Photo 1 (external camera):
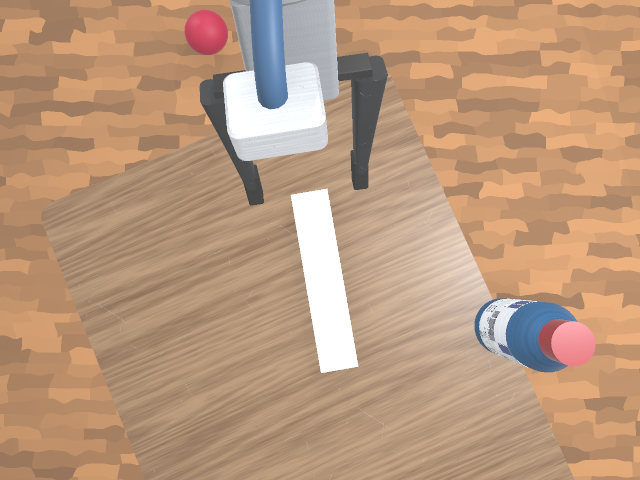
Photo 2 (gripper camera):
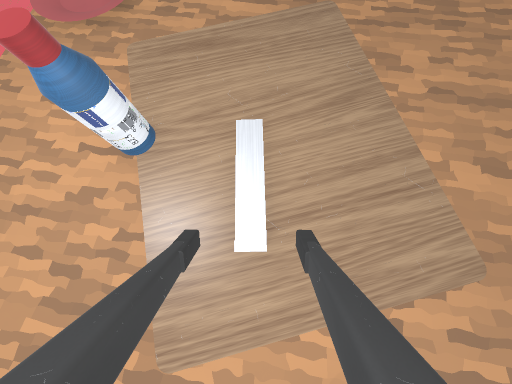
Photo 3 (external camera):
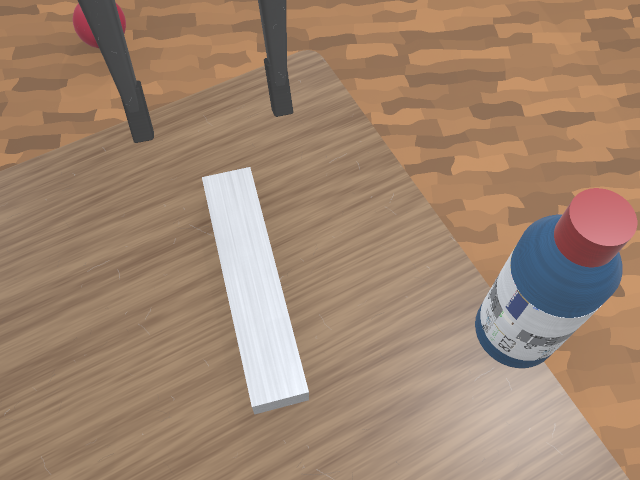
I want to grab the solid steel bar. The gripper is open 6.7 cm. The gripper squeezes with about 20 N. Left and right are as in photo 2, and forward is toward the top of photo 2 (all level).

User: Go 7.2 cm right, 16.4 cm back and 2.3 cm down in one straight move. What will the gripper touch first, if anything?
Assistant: Nothing
